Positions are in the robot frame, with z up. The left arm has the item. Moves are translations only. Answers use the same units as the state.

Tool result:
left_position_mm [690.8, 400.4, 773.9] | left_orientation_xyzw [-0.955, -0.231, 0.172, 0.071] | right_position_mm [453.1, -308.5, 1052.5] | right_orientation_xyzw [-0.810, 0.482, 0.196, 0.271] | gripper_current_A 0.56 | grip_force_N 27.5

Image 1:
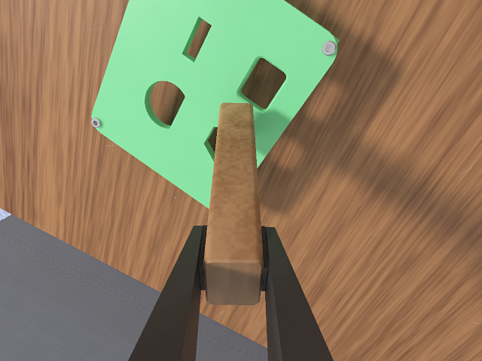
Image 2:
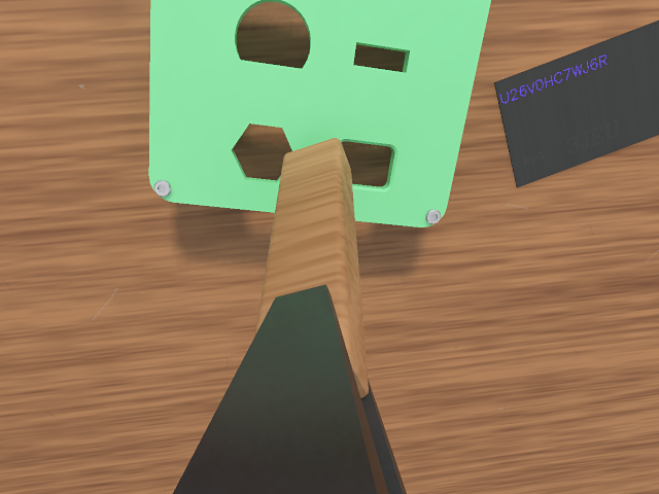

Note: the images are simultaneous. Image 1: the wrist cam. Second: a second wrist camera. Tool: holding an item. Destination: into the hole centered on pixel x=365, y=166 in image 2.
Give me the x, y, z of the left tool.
[690.8, 400.4, 773.9]
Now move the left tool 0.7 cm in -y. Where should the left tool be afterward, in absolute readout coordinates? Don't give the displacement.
[690.8, 393.4, 773.9]
